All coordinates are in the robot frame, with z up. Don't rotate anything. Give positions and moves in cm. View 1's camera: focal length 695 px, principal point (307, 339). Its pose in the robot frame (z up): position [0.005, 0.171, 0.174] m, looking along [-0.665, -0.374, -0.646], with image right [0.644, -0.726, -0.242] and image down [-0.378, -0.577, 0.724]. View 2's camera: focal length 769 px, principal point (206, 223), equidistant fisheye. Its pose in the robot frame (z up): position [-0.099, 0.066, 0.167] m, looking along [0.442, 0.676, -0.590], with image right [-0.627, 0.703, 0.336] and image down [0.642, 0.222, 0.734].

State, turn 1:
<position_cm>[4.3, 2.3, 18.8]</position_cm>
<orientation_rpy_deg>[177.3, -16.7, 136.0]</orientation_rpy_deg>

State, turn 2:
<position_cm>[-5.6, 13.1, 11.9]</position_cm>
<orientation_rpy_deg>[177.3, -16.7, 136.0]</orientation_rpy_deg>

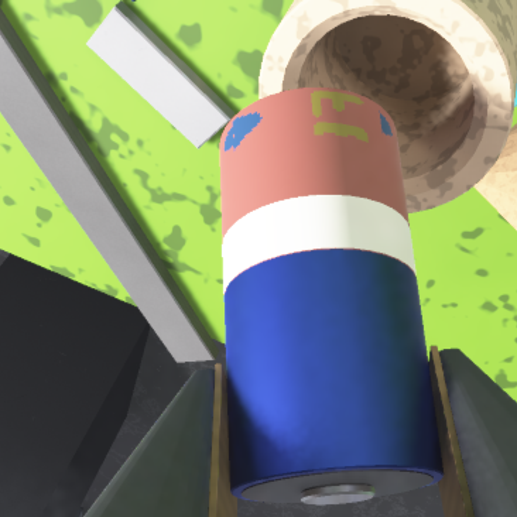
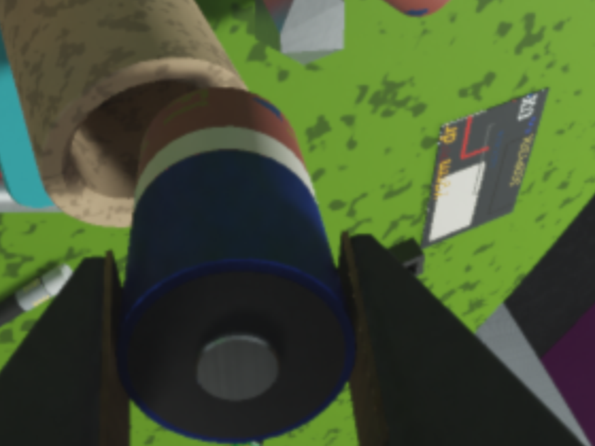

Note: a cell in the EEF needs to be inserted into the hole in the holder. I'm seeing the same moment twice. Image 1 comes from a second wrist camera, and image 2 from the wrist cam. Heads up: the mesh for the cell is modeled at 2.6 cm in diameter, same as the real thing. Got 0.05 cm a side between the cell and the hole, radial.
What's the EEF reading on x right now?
-5.6 cm

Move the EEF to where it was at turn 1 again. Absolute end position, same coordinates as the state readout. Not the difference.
[4.3, 2.3, 18.8]

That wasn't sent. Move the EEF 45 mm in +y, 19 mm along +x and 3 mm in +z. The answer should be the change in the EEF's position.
[1.9, 4.5, 0.3]

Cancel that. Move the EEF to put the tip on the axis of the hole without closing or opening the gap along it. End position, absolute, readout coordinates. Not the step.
[-4.8, 12.6, 11.9]
